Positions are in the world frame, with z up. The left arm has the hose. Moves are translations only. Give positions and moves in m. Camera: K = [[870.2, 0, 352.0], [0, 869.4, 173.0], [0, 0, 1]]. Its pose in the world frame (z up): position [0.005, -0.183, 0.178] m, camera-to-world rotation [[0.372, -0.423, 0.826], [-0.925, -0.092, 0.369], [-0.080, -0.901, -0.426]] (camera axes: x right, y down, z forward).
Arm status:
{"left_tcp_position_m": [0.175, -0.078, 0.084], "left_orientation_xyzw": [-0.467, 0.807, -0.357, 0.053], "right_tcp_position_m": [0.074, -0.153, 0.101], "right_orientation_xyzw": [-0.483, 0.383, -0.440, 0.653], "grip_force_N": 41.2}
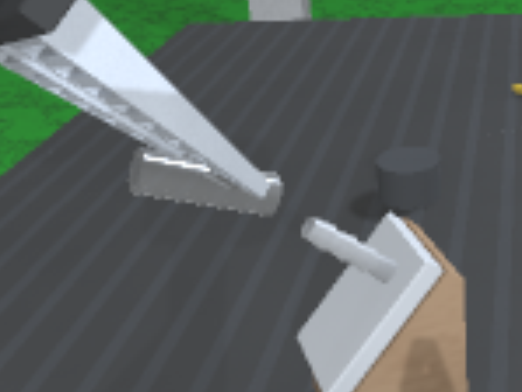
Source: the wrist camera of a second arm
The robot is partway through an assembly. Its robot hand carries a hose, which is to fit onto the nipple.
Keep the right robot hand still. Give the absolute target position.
[0.074, -0.153, 0.101]
